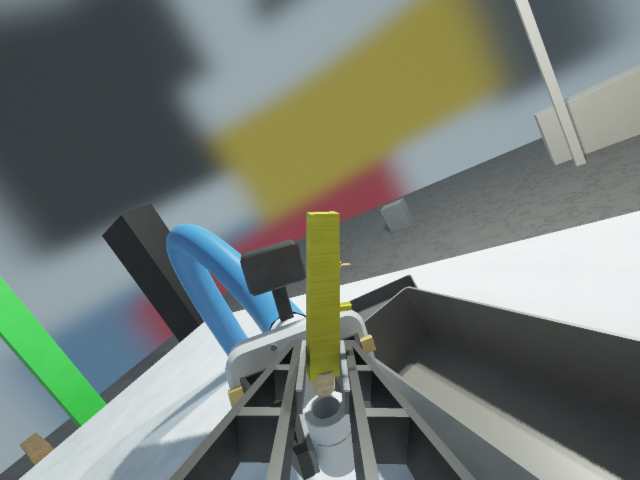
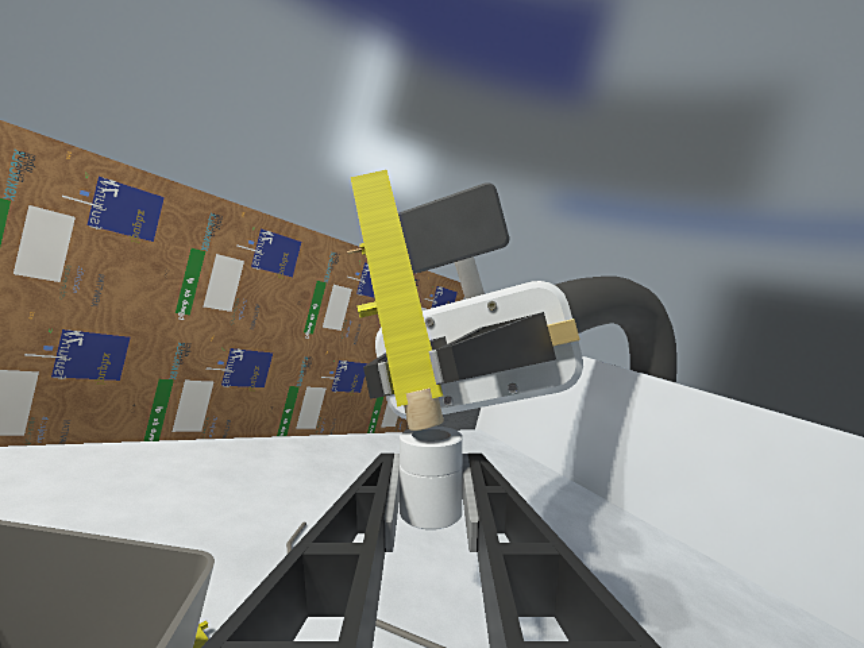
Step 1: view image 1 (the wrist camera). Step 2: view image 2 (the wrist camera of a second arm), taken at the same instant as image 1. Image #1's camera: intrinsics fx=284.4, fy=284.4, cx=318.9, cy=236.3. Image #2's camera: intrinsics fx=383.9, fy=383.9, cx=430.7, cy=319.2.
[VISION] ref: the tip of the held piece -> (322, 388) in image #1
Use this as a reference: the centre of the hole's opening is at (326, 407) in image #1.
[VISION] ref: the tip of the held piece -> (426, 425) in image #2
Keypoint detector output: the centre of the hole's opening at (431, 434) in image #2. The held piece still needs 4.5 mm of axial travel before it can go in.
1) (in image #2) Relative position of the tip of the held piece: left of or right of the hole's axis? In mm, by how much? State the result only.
Left, 1 mm
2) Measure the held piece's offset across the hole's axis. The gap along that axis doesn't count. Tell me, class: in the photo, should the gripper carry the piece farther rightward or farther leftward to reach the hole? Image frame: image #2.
It should carry it farther rightward.
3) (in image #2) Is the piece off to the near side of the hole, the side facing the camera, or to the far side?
near
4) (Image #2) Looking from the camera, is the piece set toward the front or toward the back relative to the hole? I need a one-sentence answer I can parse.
It is set toward the front.
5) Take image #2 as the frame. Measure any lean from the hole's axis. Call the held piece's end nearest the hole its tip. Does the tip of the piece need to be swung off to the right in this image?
No.
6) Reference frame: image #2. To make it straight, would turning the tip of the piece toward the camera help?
No
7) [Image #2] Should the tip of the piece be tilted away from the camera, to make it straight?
Yes
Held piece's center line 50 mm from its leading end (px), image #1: (322, 278)
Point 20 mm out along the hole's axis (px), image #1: (313, 364)
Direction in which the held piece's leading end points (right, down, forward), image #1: [0.00, 0.98, 0.19]
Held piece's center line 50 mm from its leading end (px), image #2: (388, 259)
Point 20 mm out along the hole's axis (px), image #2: (431, 368)
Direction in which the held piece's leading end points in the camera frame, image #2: [0.23, 0.97, -0.09]
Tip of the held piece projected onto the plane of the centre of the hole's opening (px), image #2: (426, 441)
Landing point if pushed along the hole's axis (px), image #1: (325, 397)
